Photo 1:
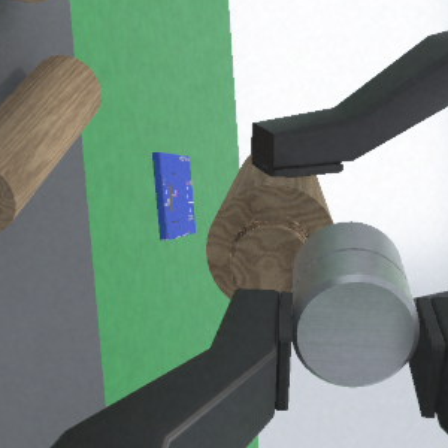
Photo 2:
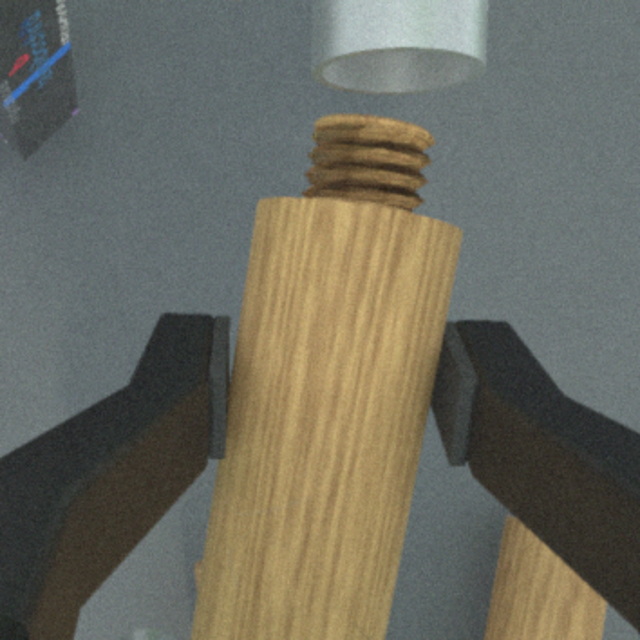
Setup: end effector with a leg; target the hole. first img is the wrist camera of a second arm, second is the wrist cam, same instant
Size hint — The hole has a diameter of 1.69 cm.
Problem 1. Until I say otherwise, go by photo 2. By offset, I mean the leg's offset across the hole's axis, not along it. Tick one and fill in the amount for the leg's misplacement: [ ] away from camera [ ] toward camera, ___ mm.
Away from camera, 13 mm
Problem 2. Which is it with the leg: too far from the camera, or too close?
Too far from the camera, 13 mm.
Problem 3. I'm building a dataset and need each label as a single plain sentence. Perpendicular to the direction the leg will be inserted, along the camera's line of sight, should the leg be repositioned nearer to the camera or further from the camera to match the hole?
It should be repositioned nearer to the camera.
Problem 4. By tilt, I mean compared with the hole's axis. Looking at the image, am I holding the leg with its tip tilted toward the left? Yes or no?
No
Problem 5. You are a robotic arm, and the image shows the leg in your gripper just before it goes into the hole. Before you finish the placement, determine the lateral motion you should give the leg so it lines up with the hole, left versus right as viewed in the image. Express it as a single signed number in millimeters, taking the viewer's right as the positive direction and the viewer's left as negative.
+3 mm
